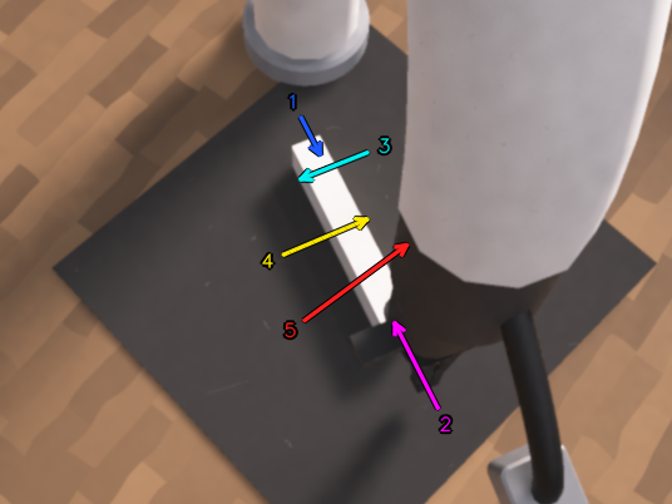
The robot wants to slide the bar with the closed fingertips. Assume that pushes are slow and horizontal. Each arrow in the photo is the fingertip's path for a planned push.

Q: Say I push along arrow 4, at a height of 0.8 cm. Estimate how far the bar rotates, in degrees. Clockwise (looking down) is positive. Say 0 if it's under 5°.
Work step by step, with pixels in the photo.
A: The push goes from (283, 254) to (366, 219).
In the photo, it goes mostly right.
The center of mass is at (351, 240). Projected to the push's height, it's at (350, 244).
The push's line passes above the center of mass.
Pushing right, above the center of mass, turns it clockwise.
Answer: 27
